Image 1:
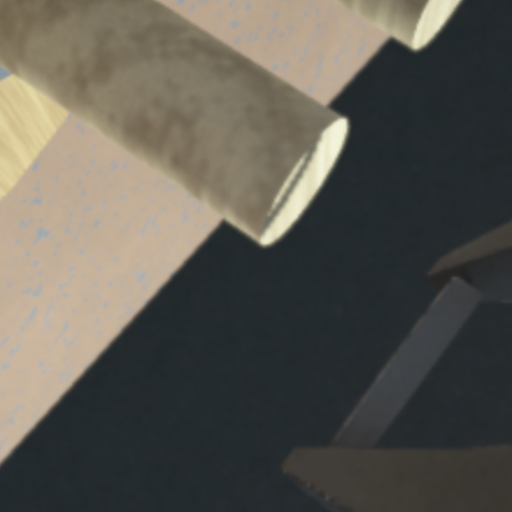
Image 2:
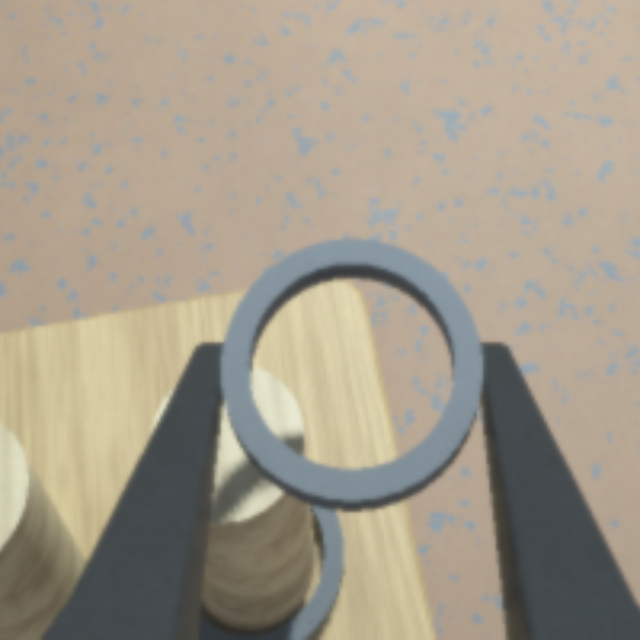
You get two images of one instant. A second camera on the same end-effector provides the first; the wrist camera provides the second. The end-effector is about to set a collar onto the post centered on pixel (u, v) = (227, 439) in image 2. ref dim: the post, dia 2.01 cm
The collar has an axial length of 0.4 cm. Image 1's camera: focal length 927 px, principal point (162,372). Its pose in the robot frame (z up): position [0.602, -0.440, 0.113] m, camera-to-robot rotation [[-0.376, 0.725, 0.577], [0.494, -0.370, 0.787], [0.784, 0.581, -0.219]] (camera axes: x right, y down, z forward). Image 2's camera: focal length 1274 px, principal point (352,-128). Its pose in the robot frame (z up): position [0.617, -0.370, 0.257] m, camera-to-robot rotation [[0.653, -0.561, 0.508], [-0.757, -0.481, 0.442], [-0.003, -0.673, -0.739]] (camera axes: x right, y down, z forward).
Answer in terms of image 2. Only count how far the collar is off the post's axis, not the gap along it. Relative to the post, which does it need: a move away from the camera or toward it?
away

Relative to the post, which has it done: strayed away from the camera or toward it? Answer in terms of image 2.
toward

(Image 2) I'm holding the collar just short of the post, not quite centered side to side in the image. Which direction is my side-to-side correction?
Leftward.
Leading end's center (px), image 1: (384,372)
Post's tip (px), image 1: (304,183)
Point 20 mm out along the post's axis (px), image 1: (426,264)
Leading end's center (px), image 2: (352,374)
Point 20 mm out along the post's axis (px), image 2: (214,381)
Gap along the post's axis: 24 mm
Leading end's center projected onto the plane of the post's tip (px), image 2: (352,445)
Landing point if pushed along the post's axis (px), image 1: (233,267)
